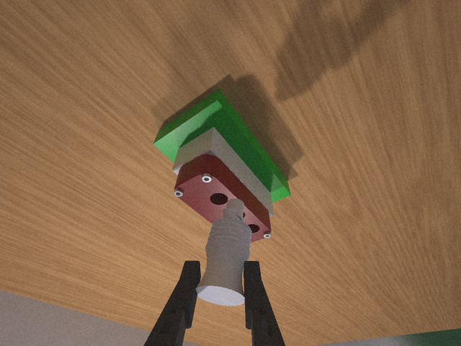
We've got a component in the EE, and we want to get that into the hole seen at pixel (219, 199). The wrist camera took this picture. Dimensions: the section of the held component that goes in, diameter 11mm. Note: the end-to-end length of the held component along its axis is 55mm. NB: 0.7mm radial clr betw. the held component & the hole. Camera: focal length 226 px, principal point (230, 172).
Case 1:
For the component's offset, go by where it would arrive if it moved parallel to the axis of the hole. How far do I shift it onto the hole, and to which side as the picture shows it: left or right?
11.1 mm to the left
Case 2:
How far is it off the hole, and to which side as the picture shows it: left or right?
11.1 mm to the right
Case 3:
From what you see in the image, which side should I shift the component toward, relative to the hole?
The left
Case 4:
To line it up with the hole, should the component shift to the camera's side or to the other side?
the other side
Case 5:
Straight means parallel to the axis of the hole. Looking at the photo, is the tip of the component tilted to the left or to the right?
To the right.
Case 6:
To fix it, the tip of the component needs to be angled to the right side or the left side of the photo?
It needs to be angled to the left side.
